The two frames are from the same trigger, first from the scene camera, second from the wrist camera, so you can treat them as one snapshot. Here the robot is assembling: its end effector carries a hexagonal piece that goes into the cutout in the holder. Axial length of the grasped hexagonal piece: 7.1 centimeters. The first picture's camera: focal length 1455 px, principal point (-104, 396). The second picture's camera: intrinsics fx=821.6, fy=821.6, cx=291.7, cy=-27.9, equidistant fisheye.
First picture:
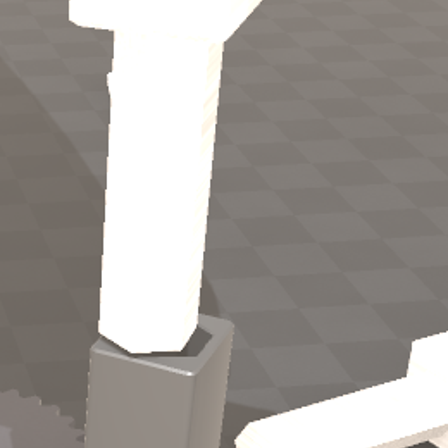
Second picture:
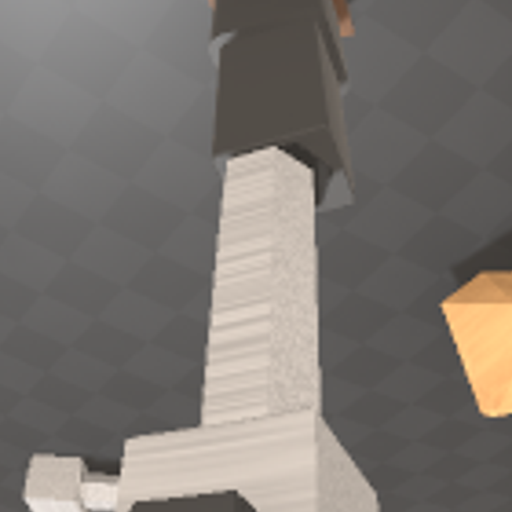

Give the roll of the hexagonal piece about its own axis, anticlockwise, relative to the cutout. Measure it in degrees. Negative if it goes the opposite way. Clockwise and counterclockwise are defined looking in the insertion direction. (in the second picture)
3
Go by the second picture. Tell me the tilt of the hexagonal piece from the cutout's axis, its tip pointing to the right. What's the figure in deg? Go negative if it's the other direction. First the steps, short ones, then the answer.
Tip at (267, 183)
50 mm back along its center line: (256, 474)
If it were straight, that would be at (273, 472)
The difference has a component of 16.6 px to the left
At about 9.3 px/mm, that's 16.6 / 9.3 = 1.8 mm
Its tail end leans asin(1.8 / 50) = 2° that way, so its tip points to the right
=> 2
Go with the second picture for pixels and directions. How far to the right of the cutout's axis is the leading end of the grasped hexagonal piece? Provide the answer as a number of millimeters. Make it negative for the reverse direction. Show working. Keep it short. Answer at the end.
Tip at (267, 183), cutout at (285, 181)
Gap along the axis ≈ 1.5 mm
Pushed straight in, it lands at (266, 177)
Its miss has a component of 18.1 px to the left
Scale that way ≈ 6.51 px/mm
Offset = 18.1 / 6.51 = 2.8 mm
=> -2.8
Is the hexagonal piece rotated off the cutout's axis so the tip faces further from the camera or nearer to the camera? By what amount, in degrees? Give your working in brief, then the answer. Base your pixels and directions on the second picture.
If it were straight, the hexagonal piece would be seen about 40° from end-on
It's seen about 41° from end-on
Its tail end leans 41 - 40 = 1° further from the camera, so its tip points nearer to the camera
=> 1 degree nearer
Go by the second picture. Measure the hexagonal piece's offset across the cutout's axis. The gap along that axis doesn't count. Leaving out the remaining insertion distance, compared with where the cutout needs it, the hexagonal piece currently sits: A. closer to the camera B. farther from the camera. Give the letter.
A
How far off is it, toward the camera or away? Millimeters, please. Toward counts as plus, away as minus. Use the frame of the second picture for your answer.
+1.0 mm
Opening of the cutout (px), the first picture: (163, 334)
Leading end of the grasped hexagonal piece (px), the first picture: (147, 329)
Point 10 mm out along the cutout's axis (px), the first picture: (169, 275)
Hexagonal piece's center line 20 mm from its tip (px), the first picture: (156, 209)
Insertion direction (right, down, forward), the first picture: [0.01, 0.86, 0.52]
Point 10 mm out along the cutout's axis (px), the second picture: (287, 225)
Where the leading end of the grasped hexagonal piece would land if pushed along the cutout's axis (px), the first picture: (147, 338)
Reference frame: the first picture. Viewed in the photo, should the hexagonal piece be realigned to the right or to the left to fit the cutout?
Right
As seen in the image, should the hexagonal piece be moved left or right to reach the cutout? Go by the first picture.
Right
